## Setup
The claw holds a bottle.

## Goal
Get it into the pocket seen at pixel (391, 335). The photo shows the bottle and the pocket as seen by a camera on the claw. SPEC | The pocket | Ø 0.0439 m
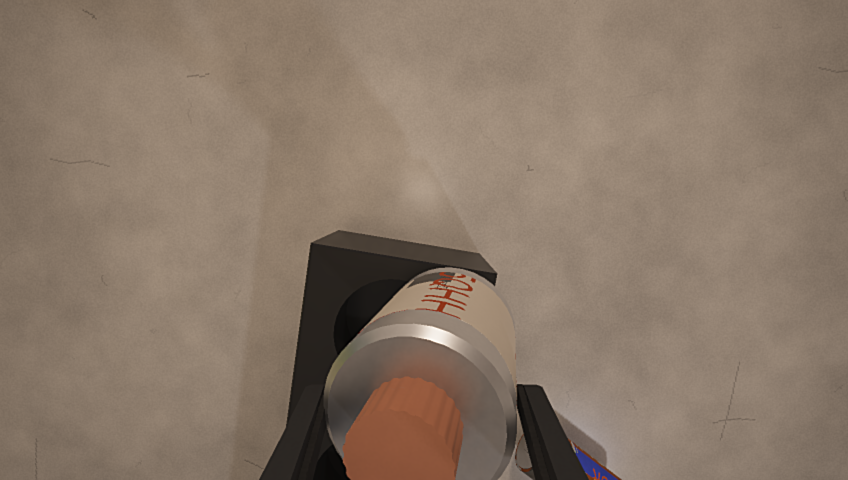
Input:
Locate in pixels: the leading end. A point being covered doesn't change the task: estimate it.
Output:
(451, 327)
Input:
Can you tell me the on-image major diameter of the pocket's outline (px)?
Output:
116
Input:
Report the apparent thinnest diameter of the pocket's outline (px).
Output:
111
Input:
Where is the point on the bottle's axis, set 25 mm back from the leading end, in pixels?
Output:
(438, 359)
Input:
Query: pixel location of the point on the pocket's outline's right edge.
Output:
(449, 337)
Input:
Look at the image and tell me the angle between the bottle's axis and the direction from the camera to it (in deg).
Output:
23
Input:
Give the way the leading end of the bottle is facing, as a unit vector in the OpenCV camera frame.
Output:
[0.21, -0.16, 0.96]
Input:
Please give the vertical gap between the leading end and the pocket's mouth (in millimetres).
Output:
13.1
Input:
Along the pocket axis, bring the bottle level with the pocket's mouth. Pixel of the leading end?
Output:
(448, 315)
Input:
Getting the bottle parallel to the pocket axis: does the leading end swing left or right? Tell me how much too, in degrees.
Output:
12 deg left
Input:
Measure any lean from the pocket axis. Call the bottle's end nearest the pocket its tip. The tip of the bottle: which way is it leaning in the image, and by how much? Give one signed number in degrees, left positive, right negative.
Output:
-12°
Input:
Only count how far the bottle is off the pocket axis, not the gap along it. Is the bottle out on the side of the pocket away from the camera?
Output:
No
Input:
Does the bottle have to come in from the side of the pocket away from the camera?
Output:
No
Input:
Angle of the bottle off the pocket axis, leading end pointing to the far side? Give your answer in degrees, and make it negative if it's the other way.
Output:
-3
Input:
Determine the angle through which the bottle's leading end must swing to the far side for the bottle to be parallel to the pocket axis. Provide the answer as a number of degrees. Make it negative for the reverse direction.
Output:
3
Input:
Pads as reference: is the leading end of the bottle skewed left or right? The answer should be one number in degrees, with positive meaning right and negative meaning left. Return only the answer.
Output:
12
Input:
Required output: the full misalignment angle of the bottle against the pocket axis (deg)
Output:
12
